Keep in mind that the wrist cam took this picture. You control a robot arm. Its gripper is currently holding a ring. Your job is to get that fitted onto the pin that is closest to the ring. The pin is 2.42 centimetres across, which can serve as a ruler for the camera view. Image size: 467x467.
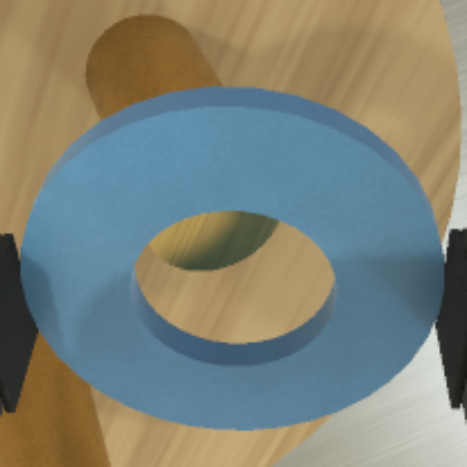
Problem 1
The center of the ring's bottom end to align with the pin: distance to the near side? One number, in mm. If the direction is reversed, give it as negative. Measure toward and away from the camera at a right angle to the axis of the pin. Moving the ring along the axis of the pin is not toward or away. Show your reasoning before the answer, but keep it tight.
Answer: Leading end at (235, 271), pin at (215, 213)
Gap along the axis ≈ 10.7 mm
Pushed straight on, it lands at (216, 232)
Its miss has a component of 18.1 px to the far side
Scale that way ≈ 4.7 px/mm
Offset = 18.1 / 4.7 = 3.9 mm
=> 3.9

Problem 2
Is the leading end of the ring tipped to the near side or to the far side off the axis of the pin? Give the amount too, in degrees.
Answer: Far side, 7°

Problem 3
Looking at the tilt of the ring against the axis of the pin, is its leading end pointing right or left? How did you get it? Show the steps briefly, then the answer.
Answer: Leading end at (235, 271)
10 mm back along its center line: (233, 314)
If it were straight, that would be at (254, 312)
The difference has a component of 20.4 px left
At about 6.61 px/mm, that's 20.4 / 6.61 = 3.1 mm
Its tail end leans asin(3.1 / 10) = 18° that way, so its leading end points right
=> Right

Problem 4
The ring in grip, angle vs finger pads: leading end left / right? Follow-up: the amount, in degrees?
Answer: 0°
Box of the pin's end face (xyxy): [142, 149, 283, 271]
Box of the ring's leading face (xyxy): [29, 86, 439, 406]
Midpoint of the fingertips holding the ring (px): (234, 280)
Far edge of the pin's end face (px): (238, 262)
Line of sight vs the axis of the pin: 39°
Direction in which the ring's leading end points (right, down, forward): [0.00, -0.69, 0.73]
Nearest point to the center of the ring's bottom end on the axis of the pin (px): (234, 252)
